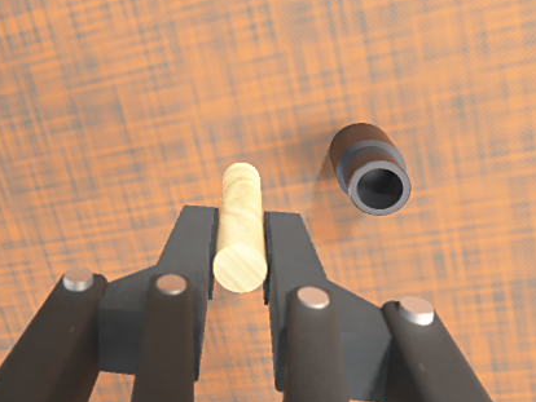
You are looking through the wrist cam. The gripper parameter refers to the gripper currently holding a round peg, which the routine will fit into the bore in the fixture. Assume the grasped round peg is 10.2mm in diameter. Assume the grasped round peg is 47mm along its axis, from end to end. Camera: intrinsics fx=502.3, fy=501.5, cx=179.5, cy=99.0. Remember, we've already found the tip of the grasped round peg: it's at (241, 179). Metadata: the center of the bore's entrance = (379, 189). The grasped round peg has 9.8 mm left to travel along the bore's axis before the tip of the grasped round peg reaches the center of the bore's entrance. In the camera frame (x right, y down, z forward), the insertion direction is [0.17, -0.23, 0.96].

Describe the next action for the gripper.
Swing the round peg's rear end 3° left, pivoting on its leading end. Move the round peg 37 mm right and 13 mm farther from the camera. Then push it straight in.
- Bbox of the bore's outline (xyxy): [356, 168, 403, 209]
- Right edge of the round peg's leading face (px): (259, 176)
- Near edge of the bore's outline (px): (376, 168)
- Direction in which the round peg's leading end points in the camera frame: [0.12, -0.21, 0.97]
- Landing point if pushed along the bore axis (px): (243, 167)
